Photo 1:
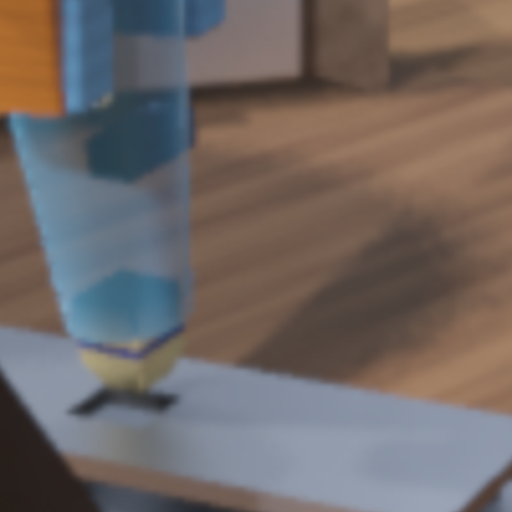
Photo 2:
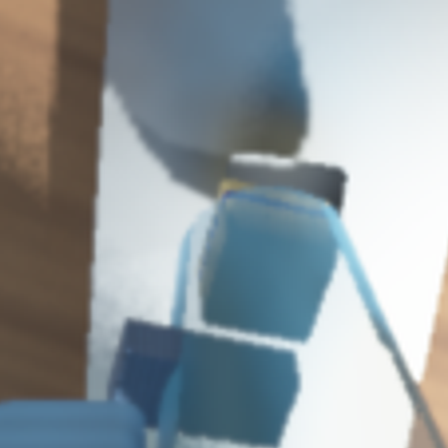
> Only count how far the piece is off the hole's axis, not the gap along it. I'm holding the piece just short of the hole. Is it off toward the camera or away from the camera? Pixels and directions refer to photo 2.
It's off toward the camera.
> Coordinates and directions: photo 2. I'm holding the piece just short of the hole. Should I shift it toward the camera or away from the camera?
I should shift it away from the camera.
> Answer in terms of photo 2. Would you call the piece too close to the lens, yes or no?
Yes
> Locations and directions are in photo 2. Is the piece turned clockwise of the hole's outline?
Yes.
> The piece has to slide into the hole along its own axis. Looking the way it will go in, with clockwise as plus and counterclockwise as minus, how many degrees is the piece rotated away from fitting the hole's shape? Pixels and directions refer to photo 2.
+9°
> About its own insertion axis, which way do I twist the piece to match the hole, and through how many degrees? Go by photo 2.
Counterclockwise, through 9 degrees.
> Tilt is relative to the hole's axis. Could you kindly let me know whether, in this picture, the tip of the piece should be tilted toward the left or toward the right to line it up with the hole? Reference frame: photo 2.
The tip should be tilted toward the right.
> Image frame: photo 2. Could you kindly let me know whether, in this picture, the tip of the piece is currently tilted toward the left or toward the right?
The tip is tilted toward the left.
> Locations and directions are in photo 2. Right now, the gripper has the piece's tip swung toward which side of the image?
Left
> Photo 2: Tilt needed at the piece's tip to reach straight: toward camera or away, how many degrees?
Away, 4°
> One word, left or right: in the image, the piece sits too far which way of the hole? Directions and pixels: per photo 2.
left
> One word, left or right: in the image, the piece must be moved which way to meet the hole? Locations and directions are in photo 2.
right
